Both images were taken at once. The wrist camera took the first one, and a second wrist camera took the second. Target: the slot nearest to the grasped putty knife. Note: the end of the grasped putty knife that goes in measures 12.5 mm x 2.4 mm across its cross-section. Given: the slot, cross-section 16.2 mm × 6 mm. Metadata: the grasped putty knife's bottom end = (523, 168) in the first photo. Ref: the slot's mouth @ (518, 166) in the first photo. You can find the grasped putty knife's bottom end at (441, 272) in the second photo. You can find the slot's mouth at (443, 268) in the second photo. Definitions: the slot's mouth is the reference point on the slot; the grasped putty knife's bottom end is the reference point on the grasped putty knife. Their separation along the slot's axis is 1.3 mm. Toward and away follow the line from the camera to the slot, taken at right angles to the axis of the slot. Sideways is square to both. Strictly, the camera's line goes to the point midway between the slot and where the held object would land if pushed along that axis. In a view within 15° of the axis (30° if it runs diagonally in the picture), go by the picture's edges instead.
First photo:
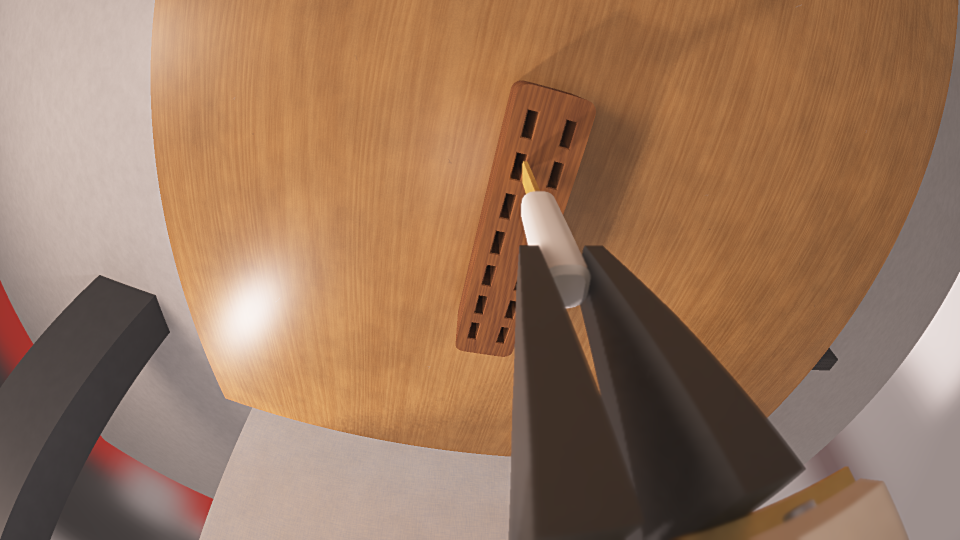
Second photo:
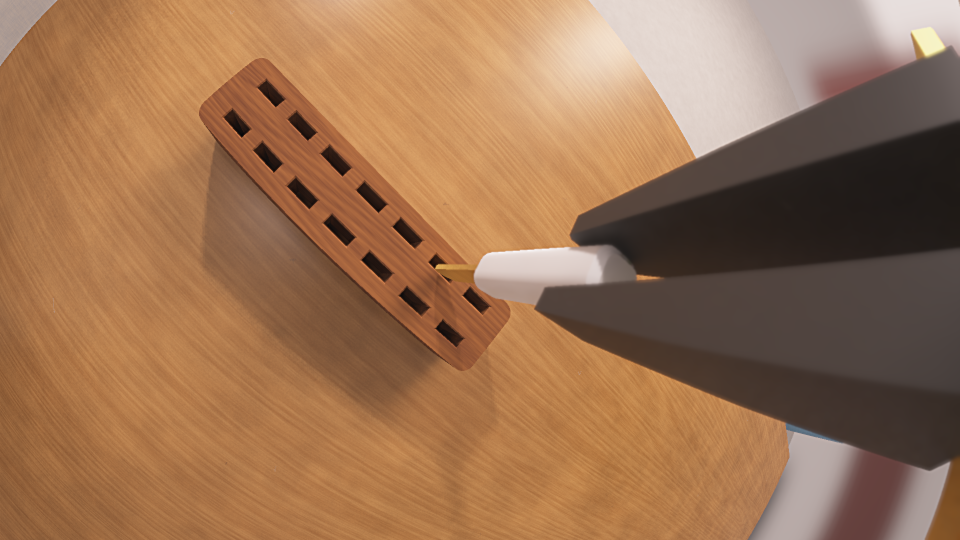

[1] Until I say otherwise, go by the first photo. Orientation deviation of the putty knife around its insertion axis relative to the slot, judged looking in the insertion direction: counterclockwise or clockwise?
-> counterclockwise
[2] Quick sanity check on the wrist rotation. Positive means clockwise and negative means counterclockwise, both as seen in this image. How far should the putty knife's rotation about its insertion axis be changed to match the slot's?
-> 13°
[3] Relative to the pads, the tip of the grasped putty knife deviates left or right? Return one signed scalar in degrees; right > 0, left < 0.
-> 0
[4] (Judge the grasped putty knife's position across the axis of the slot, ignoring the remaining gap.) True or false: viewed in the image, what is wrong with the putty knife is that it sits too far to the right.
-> True
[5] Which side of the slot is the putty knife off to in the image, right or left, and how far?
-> Right, 2.3 mm
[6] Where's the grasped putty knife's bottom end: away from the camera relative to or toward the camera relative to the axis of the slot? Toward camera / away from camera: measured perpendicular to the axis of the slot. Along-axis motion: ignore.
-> away
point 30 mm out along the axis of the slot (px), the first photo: (524, 184)
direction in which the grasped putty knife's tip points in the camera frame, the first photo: [0.00, -0.55, 0.84]
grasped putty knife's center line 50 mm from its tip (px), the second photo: (484, 275)
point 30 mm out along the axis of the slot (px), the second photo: (466, 269)
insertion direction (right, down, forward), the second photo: [-0.43, -0.01, 0.90]
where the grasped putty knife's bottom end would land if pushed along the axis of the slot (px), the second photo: (440, 272)
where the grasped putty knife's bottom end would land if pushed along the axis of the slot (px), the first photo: (523, 167)
